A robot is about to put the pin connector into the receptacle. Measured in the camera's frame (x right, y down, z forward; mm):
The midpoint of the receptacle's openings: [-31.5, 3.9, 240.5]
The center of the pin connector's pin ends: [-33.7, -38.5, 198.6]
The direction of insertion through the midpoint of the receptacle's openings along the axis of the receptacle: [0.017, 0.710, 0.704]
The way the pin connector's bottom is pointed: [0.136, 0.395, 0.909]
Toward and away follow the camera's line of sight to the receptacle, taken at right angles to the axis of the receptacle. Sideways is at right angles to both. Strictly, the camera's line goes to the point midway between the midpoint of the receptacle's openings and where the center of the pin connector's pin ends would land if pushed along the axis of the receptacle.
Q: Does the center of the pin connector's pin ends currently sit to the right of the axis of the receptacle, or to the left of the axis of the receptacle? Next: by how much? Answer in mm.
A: 1.1 mm left
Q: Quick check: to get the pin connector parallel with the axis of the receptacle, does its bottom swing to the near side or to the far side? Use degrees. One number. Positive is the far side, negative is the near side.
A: -20
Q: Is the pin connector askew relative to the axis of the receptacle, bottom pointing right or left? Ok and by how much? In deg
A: 11 degrees right
